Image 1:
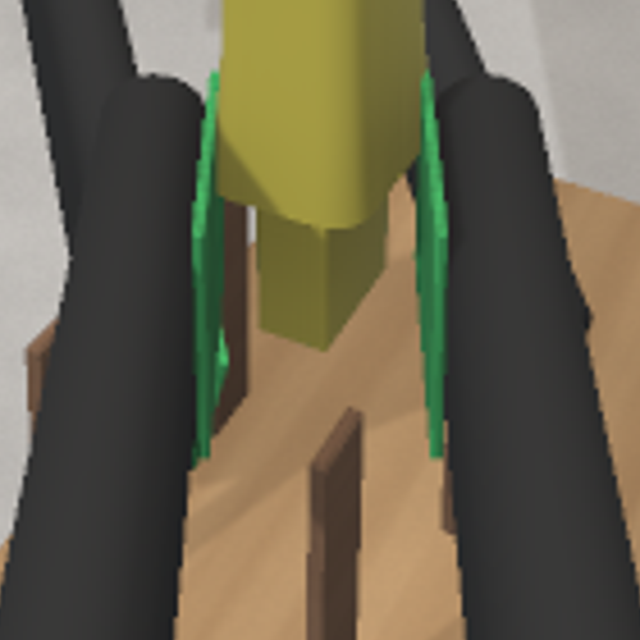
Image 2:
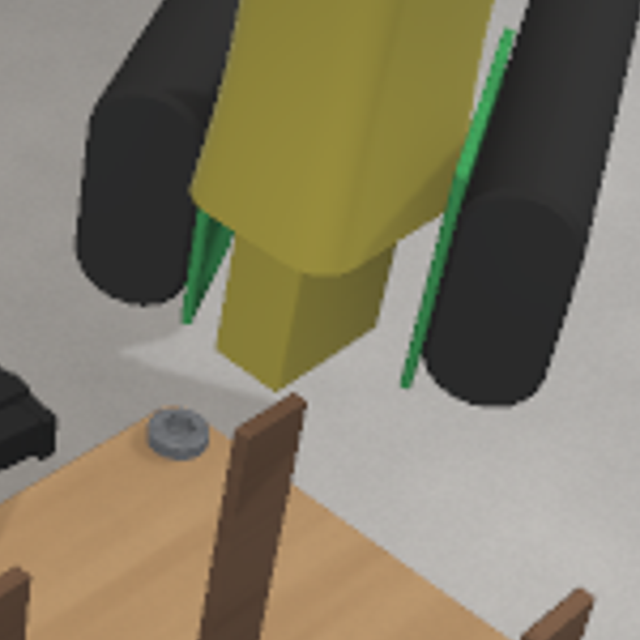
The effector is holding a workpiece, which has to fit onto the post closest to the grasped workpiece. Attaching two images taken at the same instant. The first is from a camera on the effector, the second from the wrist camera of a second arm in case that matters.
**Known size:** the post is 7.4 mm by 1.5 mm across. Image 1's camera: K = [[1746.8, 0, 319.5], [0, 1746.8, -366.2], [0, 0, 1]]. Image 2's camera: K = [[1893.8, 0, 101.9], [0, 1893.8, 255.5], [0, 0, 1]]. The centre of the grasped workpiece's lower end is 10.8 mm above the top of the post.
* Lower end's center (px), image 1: [324, 298]
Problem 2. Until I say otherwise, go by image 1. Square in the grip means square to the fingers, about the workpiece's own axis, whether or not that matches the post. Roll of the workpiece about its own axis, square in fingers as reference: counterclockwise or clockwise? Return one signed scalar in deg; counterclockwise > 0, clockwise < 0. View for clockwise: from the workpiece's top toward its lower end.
-26
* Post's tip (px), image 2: [272, 411]
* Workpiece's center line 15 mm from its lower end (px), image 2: [329, 182]
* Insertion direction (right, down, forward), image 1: [-0.02, 0.94, 0.33]
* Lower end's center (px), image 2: [296, 339]
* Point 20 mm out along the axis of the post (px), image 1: [342, 238]
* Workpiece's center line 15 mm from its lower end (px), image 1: [324, 144]
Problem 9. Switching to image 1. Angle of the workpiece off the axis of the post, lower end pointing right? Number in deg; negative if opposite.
1
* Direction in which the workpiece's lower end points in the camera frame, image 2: [-0.10, 0.78, 0.62]
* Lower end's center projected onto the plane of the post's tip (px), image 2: [276, 444]
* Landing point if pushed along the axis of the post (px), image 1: [321, 400]
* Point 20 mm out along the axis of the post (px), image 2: [309, 211]
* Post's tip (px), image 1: [337, 435]
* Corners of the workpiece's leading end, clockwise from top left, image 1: [322, 245], [388, 266], [326, 355], [255, 331]
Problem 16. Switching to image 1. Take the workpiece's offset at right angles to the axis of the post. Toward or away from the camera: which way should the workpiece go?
Toward the camera
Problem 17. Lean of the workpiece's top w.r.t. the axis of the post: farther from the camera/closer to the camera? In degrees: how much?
2° farther
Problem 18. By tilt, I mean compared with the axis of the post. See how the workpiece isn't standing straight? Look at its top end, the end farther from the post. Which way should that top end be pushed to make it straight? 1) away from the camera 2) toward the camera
2
